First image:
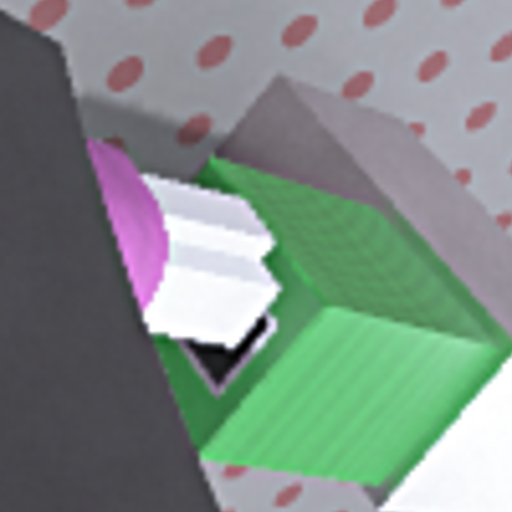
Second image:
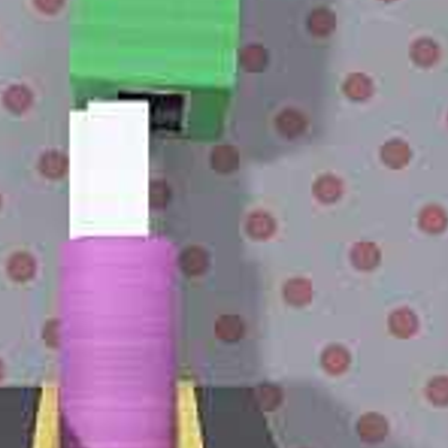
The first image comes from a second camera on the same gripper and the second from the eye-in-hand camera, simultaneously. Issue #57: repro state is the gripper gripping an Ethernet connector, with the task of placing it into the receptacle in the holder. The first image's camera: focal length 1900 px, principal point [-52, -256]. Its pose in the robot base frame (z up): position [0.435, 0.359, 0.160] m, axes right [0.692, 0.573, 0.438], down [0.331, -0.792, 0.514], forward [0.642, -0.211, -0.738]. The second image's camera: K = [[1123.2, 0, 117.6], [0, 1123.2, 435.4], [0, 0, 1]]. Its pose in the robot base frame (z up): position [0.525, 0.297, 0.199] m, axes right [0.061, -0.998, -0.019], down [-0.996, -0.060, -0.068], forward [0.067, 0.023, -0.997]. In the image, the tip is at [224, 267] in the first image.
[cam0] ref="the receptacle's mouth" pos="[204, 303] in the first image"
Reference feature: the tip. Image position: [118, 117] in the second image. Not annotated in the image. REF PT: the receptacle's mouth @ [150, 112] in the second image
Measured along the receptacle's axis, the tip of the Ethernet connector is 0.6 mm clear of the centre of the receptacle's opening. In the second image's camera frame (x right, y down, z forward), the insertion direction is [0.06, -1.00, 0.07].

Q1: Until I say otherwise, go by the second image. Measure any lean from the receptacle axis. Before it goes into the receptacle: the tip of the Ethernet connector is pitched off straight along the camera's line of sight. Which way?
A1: Toward the lens

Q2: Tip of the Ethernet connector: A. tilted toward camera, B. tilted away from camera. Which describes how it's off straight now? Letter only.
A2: A

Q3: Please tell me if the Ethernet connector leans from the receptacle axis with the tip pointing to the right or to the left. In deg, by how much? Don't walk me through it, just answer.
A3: 4 degrees left

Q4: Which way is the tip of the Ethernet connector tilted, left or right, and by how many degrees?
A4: Left, 4 degrees

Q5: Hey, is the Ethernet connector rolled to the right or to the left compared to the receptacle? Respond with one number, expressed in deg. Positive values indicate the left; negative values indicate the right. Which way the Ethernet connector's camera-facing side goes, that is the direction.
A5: -1

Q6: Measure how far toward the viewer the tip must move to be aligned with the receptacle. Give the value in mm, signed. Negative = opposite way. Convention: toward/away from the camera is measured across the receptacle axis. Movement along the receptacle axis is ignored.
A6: 0

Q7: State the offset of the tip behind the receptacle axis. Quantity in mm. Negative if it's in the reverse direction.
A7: 0
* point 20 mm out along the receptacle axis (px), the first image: [52, 267]
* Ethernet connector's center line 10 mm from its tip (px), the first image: [144, 250]
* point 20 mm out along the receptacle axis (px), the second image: [140, 285]
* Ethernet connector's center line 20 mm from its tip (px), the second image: [118, 290]
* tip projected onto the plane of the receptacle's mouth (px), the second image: [118, 112]
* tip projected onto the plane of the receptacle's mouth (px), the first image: [228, 268]
